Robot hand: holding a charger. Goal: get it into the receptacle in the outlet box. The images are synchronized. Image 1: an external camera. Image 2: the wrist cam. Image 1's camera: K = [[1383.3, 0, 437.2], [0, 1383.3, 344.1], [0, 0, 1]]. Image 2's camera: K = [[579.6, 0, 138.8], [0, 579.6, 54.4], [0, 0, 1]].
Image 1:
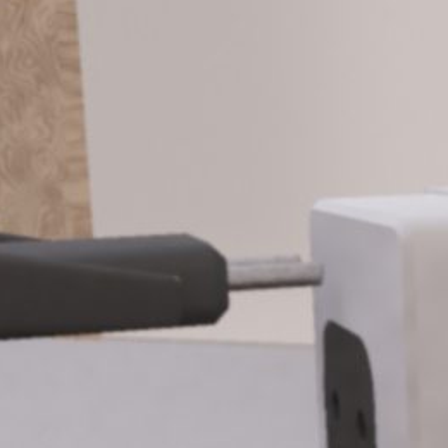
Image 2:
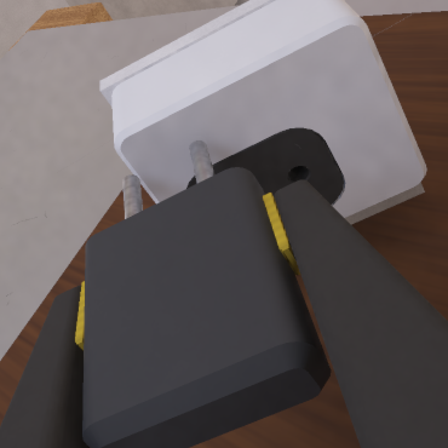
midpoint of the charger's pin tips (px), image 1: (310, 269)
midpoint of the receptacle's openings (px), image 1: (348, 416)
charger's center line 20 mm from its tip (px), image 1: (200, 276)
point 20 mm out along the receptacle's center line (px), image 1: (232, 427)
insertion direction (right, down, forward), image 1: [0.96, -0.08, 0.29]
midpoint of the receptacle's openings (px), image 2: (266, 190)
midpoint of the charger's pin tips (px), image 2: (163, 163)
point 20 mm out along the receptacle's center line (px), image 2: (288, 249)
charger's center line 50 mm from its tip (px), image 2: (194, 349)
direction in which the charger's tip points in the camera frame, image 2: [-0.07, -0.48, 0.88]
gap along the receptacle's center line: 1.6 mm
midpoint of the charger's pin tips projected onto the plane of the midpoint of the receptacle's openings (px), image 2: (163, 159)
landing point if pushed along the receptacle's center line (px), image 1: (319, 268)
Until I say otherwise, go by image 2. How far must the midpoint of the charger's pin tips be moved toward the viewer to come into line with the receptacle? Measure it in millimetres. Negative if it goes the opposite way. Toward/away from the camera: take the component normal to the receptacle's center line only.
-18.9
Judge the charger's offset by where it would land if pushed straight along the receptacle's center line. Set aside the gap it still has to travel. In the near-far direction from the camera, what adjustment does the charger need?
Move it farther from the camera.
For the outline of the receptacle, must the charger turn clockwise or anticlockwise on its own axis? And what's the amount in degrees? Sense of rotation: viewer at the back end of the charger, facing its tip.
clockwise, 0.7°
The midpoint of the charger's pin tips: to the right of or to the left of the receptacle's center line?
left
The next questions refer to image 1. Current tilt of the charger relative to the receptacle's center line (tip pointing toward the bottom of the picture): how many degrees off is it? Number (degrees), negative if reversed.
0.0
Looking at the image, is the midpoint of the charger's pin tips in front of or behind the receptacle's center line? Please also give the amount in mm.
behind, 13.8 mm
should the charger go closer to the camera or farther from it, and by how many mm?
closer to the camera, 13.8 mm
